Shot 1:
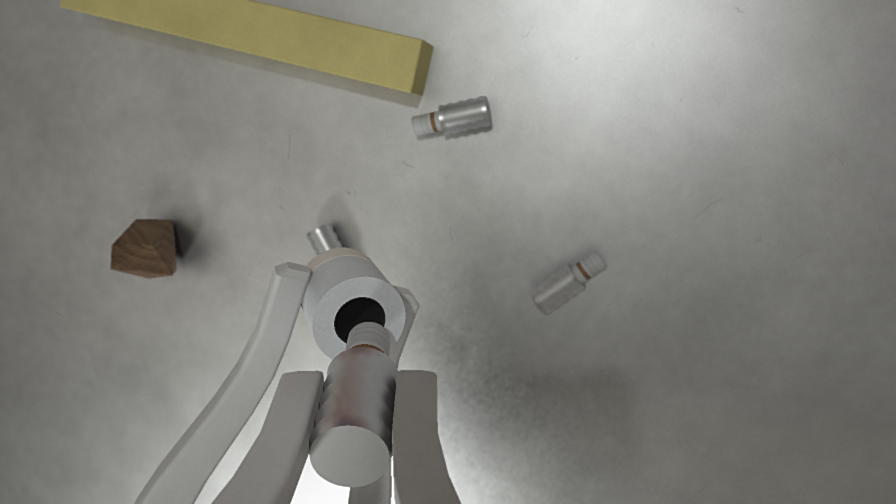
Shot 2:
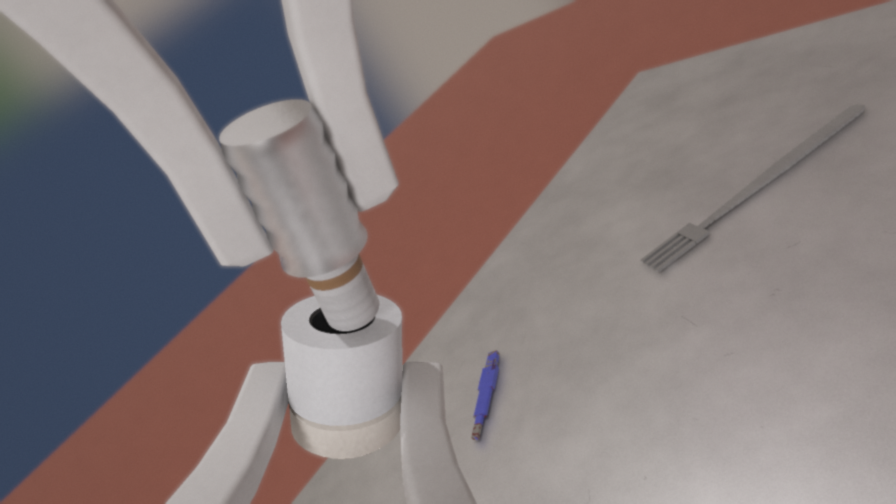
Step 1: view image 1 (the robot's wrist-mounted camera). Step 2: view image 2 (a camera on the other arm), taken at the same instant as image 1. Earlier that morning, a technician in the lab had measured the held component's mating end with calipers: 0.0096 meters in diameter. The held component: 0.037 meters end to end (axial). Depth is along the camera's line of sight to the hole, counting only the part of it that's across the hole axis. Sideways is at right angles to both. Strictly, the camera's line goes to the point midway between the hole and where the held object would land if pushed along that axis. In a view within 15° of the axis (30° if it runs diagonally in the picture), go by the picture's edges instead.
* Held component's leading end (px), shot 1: [369, 339]
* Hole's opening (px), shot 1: [360, 321]
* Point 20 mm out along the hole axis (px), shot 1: [383, 360]
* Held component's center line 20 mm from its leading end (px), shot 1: [360, 394]
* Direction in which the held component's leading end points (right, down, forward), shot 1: [-0.03, -0.41, 0.91]
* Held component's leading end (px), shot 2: [354, 312]
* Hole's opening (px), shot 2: [342, 317]
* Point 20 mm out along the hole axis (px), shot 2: [336, 213]
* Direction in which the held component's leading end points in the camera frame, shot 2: [0.25, 0.78, 0.57]
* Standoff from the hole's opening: 2.6 mm
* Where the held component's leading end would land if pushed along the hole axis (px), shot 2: [354, 325]
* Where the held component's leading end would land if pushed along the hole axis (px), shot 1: [366, 334]
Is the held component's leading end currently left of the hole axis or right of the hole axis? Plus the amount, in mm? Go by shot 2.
Right, 2.2 mm
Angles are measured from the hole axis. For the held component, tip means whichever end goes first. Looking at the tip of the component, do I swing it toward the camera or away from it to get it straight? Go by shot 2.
Toward
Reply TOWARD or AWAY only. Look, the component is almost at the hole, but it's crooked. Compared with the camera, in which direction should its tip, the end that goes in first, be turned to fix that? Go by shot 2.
TOWARD
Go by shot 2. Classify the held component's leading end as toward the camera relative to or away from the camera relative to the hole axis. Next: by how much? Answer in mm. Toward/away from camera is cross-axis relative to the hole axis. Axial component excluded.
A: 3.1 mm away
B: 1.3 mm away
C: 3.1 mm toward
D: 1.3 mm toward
C
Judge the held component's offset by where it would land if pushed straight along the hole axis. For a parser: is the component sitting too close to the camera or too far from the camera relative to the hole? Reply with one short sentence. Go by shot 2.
It is too close to the camera.
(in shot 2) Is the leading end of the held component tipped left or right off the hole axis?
Right
